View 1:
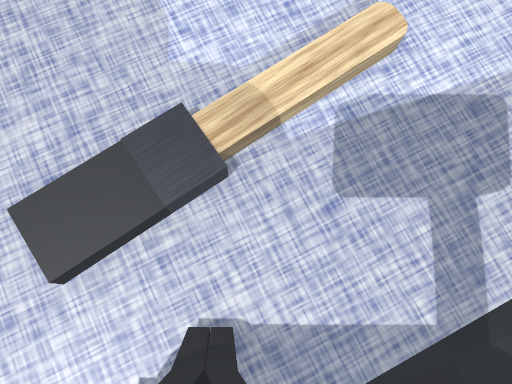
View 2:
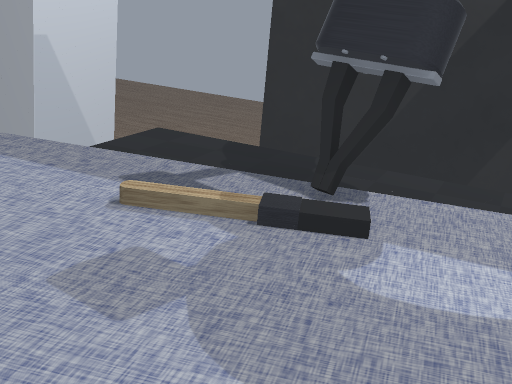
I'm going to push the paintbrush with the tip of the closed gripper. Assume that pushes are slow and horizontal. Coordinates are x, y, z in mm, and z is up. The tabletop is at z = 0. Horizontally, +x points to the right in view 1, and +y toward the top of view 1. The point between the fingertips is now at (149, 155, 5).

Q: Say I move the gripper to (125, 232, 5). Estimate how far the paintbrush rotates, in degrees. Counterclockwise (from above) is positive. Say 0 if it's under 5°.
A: -23

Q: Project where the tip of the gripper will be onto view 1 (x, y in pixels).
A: (154, 128)

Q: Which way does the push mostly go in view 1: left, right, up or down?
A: up

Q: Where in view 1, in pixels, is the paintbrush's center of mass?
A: (211, 136)
